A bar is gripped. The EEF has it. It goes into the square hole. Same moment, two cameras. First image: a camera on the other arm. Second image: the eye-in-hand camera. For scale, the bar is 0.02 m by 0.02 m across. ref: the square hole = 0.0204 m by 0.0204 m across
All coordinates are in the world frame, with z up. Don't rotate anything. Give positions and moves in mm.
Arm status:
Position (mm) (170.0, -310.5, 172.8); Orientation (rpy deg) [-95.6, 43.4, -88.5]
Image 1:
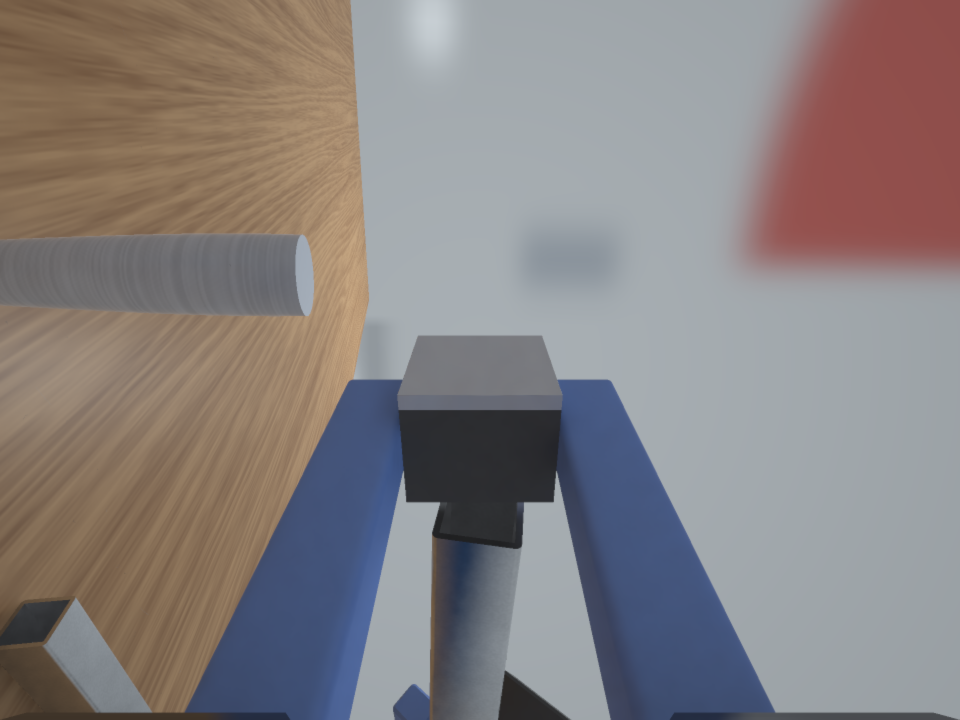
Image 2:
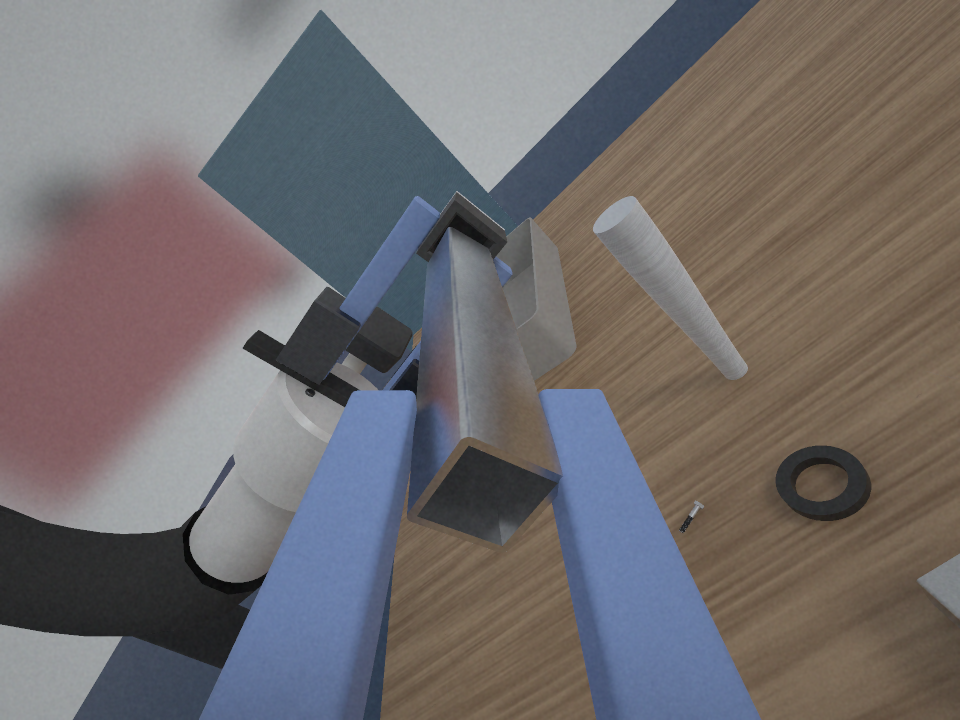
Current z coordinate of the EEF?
172.8
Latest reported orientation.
[-95.6, 43.4, -88.5]
